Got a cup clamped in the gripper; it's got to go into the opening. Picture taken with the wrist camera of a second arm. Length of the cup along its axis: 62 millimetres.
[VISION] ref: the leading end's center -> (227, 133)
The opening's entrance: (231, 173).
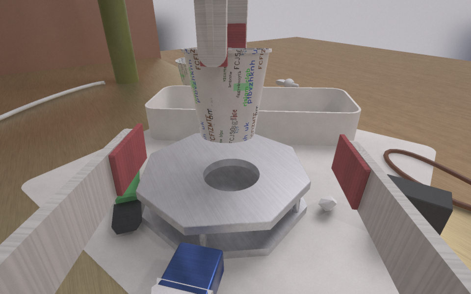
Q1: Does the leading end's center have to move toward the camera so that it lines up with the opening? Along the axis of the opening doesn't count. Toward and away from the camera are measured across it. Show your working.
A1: Leading end at (227, 133), opening at (231, 173)
Gap along the axis ≈ 30.4 mm
Pushed straight in, it lands at (228, 166)
Its miss has a component of 7.3 px away from the camera
Scale that way ≈ 0.69 px/mm
Offset = 7.3 / 0.69 = 10.6 mm
Final answer: yes
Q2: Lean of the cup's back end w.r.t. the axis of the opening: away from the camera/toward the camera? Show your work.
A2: If it were straight, the cup would be seen about 64° from end-on
It's seen about 71° from end-on
Its back end leans 71 - 64 = 7° away from the camera, so its leading end points toward the camera
Final answer: away
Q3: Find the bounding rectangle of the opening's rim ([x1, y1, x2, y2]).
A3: [203, 158, 259, 191]
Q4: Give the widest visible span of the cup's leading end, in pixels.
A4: 53 px
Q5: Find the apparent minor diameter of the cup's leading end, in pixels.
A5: 17 px
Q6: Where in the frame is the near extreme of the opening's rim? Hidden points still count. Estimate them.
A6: (231, 191)
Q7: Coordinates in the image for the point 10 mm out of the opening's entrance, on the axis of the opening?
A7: (231, 162)
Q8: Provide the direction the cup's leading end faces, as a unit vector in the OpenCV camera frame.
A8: [0.00, 0.93, 0.37]
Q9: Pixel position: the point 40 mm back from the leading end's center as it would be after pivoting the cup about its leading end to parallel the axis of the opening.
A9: (226, 82)
